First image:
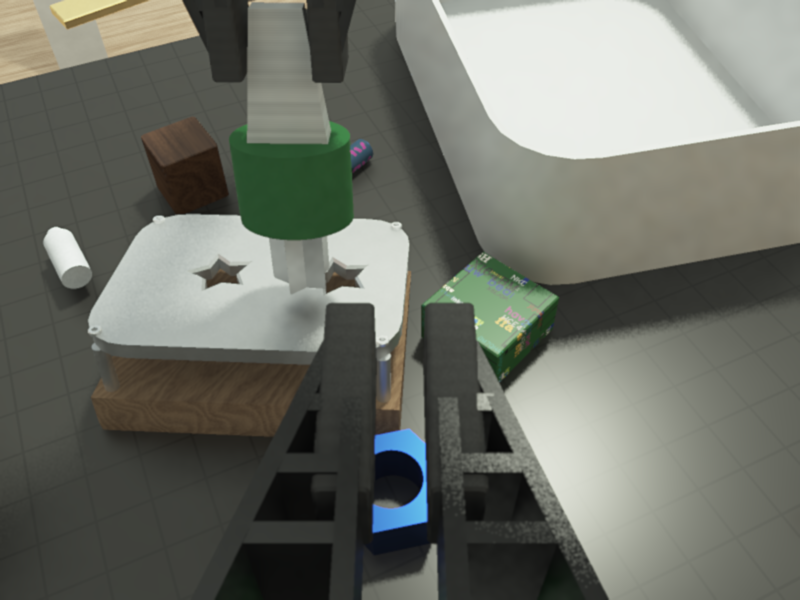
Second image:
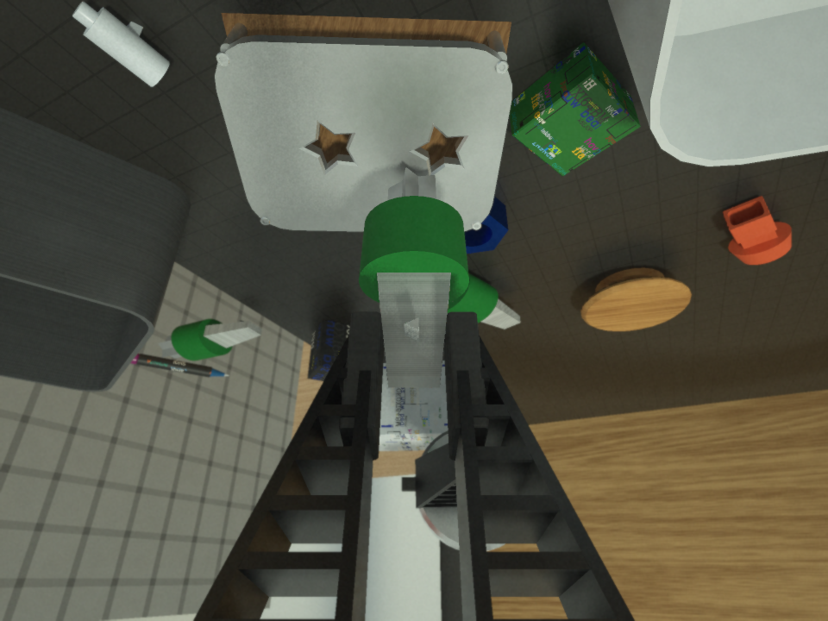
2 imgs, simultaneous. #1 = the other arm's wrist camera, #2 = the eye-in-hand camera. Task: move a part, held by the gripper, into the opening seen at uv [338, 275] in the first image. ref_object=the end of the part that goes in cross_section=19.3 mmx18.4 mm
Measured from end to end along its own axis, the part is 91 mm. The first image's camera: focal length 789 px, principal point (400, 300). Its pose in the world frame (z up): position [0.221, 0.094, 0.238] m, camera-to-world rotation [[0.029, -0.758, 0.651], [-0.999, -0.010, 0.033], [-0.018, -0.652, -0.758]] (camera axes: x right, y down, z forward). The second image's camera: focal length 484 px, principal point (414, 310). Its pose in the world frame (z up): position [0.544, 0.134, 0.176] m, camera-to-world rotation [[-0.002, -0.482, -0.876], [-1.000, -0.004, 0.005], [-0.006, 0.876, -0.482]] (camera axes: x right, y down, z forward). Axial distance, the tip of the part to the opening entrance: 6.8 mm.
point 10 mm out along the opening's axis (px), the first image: (337, 252)
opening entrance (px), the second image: (440, 152)
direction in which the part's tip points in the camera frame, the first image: [0.01, 0.79, 0.61]
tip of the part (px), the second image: (414, 187)
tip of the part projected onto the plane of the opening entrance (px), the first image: (305, 294)
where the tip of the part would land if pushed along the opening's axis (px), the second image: (414, 177)
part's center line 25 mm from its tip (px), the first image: (297, 215)
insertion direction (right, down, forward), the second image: [0.00, -0.76, 0.65]

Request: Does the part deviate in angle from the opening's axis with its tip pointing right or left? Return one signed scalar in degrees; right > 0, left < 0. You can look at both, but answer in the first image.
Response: 0.0

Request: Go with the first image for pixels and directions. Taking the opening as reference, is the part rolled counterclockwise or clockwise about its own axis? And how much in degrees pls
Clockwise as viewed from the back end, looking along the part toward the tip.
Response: 1.6° counterclockwise

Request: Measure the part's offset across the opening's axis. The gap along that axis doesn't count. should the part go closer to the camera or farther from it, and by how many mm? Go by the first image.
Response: farther from the camera, 9.7 mm
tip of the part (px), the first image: (303, 278)
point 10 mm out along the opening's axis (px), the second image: (441, 166)
